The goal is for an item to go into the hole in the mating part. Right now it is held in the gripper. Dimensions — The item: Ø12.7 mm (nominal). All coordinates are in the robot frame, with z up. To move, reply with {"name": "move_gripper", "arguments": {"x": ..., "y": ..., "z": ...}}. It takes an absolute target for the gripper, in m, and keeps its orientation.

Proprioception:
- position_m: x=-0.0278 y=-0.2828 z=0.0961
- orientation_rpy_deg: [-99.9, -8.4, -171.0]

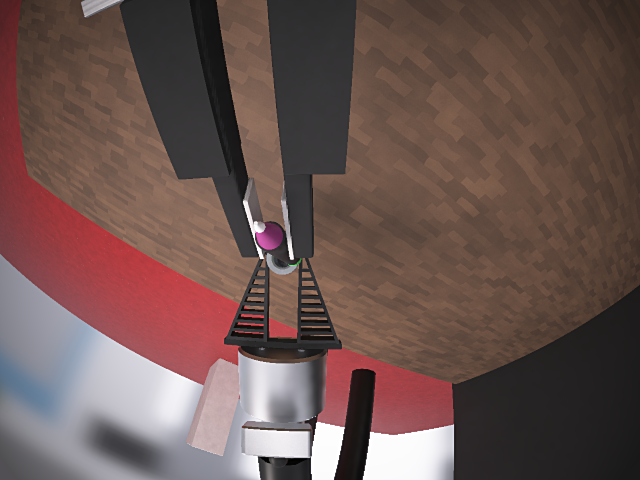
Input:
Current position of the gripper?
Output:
x=-0.0278 y=-0.2828 z=0.0961
